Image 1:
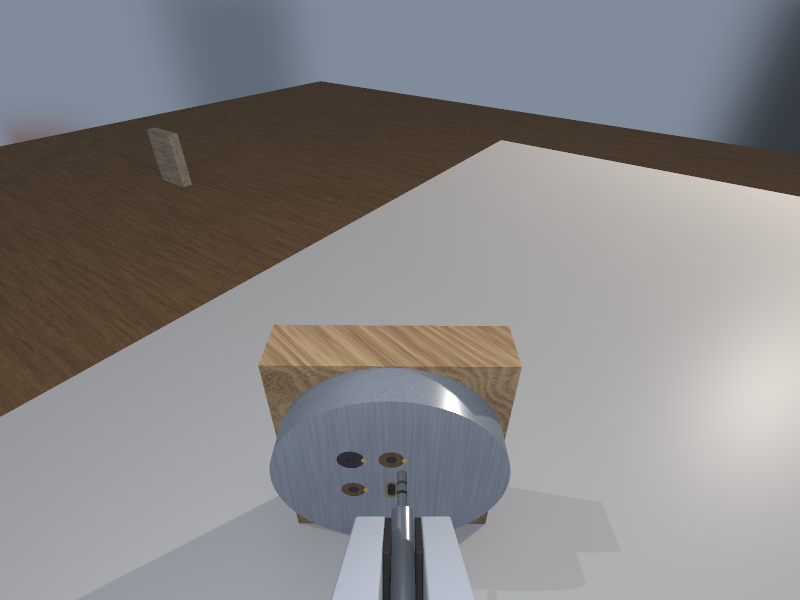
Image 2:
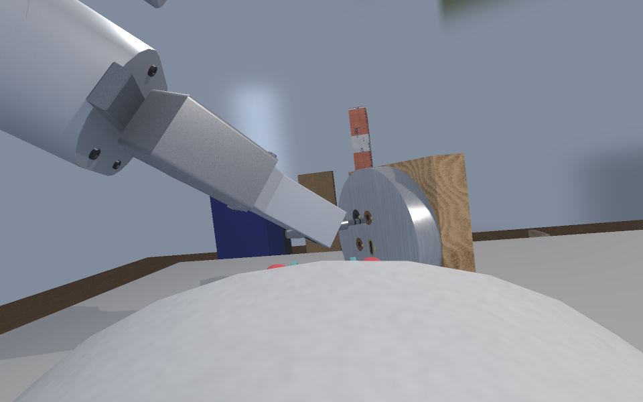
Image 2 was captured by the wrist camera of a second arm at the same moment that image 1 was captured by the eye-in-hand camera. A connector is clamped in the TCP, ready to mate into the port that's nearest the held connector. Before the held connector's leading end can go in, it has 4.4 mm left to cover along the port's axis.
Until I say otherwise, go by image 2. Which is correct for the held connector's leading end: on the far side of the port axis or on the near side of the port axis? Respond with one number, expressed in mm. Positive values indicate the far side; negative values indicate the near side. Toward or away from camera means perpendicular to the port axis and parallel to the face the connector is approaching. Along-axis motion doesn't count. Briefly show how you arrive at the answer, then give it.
Image 2: leading end at [365, 220], port at [367, 217]
Image 1: leading end at [401, 472], port at [391, 460]
Let g be the gap along the axis, d the offset away from image 2's camera, and s the offset downward in image 2
s ≈ 1.2 mm
In image 2 it looks 1.8 mm out along the axis: 0.86 g + 0.52 d = 1.8
In image 1 it looks 3.8 mm across the axis (right is positive): -0.99 d + 0.17 s = 3.8
Solving: g = 4.3 mm, d = -3.6 mm
Final answer: -3.6
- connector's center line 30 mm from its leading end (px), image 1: [402, 563]
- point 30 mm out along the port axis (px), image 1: [389, 547]
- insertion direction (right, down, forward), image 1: [0.00, -0.58, 0.82]
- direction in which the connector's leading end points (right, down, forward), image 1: [-0.01, -0.58, 0.82]
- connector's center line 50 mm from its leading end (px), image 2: [289, 233]
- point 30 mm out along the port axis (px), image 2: [325, 225]
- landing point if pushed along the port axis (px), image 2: [371, 219]
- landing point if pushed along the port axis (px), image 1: [401, 461]
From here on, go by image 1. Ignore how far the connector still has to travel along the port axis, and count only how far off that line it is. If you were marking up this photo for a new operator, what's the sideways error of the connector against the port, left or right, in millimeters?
Right, 3.8 mm
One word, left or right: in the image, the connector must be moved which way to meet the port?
left
